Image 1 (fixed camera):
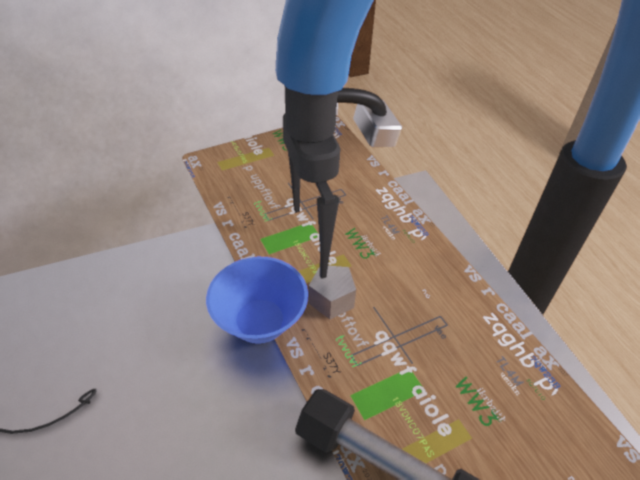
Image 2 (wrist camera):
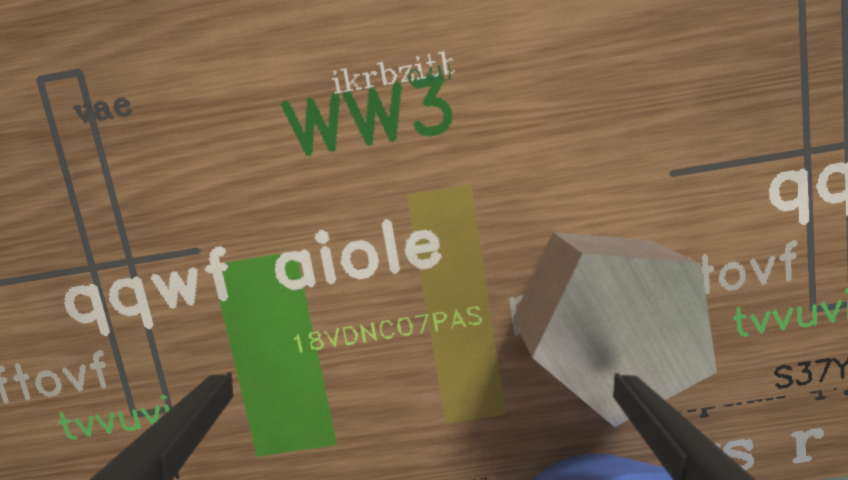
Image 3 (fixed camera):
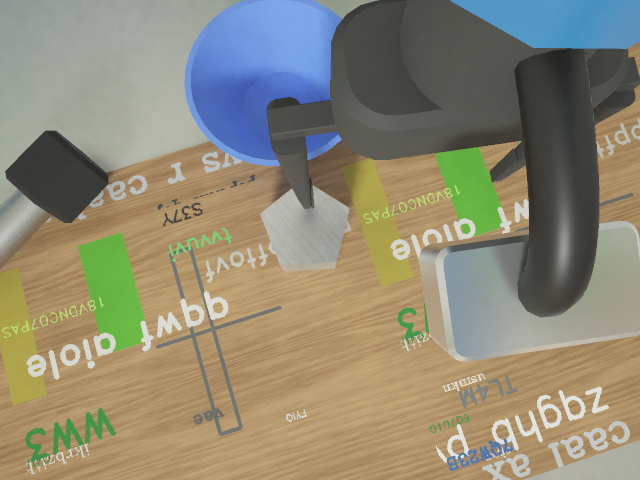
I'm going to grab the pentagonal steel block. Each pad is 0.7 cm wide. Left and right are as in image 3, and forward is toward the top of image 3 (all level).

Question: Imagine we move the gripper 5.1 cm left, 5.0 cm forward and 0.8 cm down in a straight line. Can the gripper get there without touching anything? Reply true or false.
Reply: false
